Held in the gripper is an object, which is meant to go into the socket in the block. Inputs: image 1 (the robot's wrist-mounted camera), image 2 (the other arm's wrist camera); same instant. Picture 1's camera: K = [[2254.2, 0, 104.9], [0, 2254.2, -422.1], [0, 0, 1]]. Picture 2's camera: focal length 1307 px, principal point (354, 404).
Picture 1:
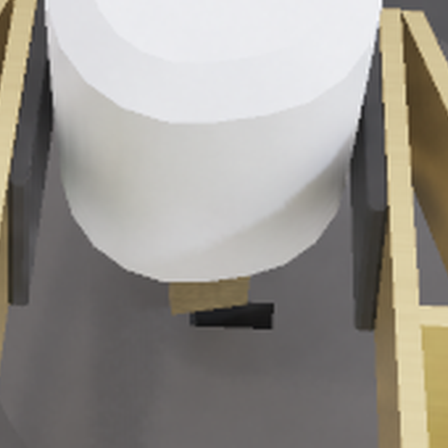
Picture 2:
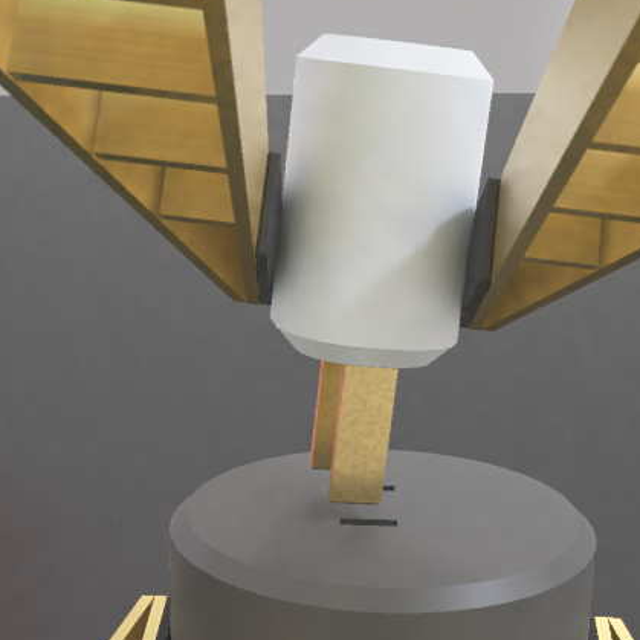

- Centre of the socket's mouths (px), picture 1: (234, 240)
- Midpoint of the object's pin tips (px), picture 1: (195, 228)
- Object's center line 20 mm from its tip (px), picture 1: (200, 138)
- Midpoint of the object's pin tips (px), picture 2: (343, 485)
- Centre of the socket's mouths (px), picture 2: (368, 504)
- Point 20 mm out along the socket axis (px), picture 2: (373, 350)
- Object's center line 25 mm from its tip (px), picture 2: (367, 290)
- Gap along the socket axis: 2.4 mm
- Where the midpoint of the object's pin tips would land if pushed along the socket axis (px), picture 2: (343, 503)
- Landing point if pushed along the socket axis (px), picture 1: (197, 237)
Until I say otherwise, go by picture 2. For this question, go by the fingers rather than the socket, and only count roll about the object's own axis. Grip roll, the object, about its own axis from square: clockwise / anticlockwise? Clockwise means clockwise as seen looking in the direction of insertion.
Anticlockwise
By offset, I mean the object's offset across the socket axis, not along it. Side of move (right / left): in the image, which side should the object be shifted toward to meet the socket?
Right
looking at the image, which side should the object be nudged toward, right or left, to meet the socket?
right
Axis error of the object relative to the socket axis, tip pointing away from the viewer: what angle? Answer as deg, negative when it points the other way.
-1
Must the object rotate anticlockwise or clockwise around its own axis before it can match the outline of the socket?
Clockwise
